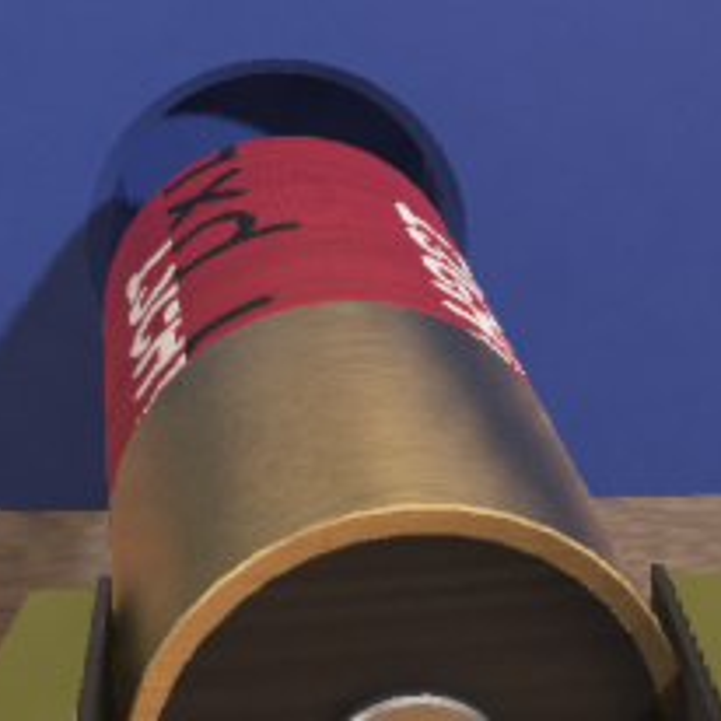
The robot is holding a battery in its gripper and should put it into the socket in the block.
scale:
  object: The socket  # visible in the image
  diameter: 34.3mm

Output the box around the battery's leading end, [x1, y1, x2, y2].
[104, 135, 459, 471]

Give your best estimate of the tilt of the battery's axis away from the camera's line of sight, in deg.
26

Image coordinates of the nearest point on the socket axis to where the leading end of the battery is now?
[278, 306]

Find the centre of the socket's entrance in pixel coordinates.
[276, 242]

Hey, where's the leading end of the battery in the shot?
[284, 306]

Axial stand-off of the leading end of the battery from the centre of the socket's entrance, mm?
15 mm

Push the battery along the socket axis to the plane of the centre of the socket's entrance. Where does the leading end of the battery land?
[281, 242]

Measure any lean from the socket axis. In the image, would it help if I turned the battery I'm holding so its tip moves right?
Yes

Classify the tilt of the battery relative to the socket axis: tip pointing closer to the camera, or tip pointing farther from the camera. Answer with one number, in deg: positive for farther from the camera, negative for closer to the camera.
-1
